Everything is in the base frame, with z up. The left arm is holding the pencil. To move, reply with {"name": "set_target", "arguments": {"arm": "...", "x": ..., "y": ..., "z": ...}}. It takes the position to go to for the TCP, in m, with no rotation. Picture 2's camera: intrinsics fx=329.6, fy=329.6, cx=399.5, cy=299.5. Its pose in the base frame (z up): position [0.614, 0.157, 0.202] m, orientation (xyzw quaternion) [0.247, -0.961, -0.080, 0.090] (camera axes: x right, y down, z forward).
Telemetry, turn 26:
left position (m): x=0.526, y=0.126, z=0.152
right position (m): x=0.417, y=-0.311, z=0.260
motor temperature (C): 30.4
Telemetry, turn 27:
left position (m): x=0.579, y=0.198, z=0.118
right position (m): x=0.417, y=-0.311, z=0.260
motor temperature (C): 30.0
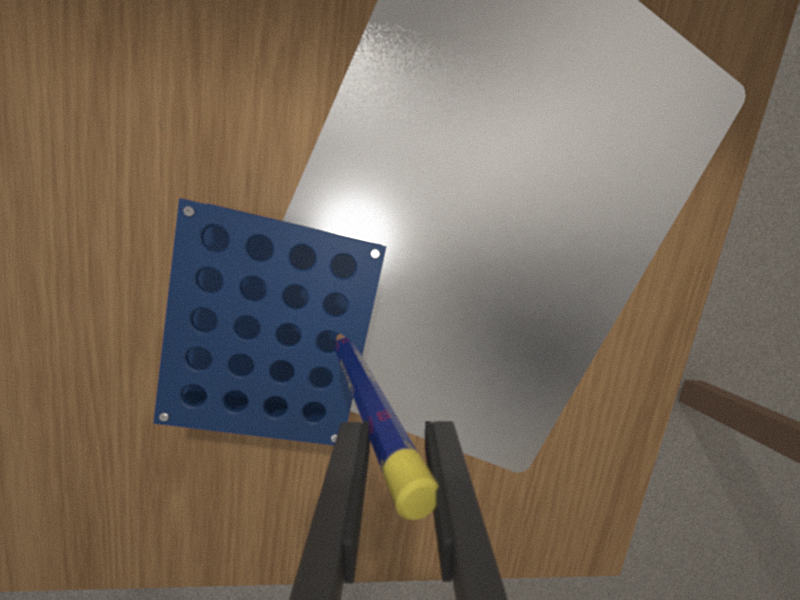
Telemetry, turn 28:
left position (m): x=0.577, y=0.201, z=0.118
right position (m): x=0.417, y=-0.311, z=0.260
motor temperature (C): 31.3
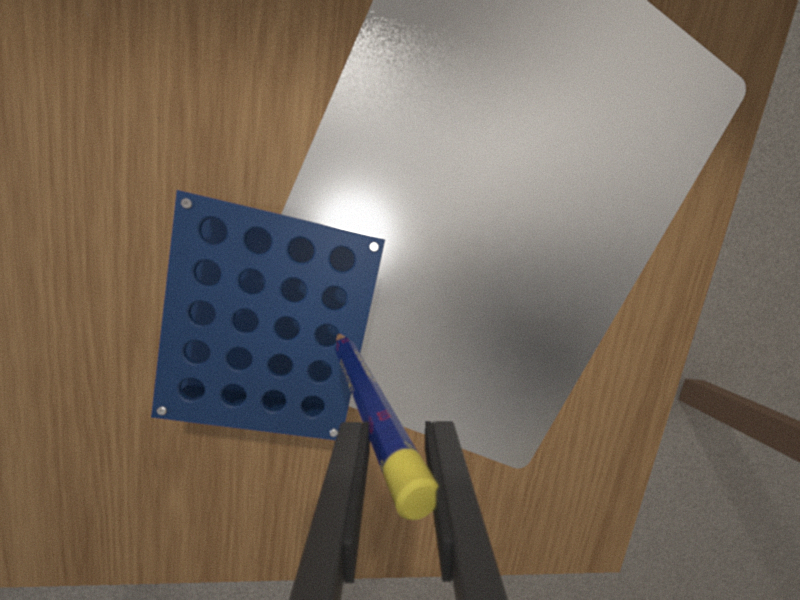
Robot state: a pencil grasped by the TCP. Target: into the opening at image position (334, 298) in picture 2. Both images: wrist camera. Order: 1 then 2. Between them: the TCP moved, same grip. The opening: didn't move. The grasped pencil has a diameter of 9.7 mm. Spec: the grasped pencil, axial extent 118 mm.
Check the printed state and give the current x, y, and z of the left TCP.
x=0.577, y=0.201, z=0.118
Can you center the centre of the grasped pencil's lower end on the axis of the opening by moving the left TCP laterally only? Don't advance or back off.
{"name": "set_target", "arguments": {"arm": "left", "x": 0.587, "y": 0.187, "z": 0.118}}
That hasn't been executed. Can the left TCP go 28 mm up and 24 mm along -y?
{"name": "set_target", "arguments": {"arm": "left", "x": 0.577, "y": 0.177, "z": 0.146}}
